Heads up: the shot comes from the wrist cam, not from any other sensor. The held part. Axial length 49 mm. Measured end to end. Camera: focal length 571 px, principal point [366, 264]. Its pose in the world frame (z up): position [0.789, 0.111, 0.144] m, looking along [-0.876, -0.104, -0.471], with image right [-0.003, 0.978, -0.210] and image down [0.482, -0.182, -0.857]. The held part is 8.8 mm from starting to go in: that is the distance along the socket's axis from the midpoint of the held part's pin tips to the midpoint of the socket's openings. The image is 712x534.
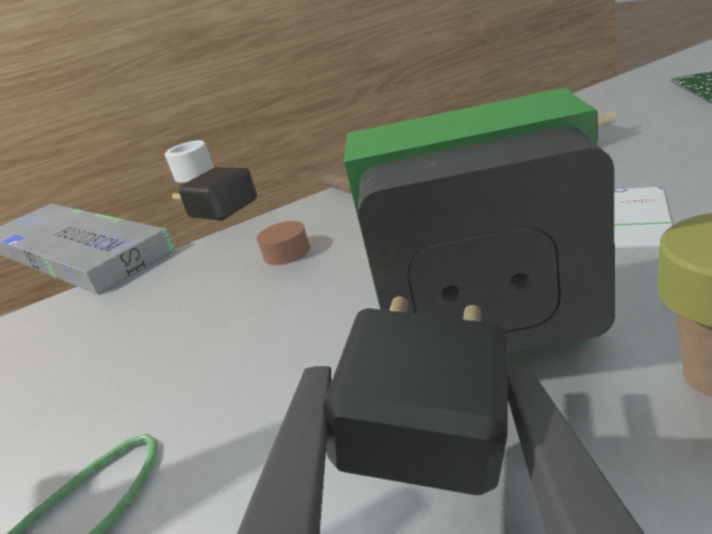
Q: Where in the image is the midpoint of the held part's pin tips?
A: [436, 306]
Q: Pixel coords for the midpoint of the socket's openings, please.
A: [484, 287]
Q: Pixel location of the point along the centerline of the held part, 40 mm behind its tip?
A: [415, 421]
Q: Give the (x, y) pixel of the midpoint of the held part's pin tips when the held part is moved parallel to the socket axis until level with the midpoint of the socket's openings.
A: [433, 289]
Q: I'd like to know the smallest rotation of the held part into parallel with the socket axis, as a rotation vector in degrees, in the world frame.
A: [0, -1, 12]
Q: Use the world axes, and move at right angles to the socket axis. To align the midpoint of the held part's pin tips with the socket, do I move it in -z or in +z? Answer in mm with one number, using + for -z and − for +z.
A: +2.6
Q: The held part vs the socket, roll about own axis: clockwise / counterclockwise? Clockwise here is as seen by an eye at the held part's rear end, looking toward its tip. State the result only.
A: Clockwise
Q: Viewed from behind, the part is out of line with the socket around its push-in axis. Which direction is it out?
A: Clockwise
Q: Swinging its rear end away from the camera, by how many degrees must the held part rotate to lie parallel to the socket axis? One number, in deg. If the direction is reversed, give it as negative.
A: -0.2
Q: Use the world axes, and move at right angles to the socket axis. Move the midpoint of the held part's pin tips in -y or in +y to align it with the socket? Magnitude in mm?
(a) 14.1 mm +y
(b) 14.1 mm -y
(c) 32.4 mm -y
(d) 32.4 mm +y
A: a
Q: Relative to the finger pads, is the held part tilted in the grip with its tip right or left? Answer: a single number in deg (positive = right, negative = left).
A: +11.9
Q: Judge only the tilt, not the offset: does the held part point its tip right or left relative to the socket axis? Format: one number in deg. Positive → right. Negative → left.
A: +12.3
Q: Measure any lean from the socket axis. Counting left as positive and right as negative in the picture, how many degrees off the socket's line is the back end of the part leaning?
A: 12.3°
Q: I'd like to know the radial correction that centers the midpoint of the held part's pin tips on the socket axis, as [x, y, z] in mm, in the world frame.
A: [0.0, 14.1, -2.6]
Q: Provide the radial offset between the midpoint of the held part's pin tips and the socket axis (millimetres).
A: 14.3 mm
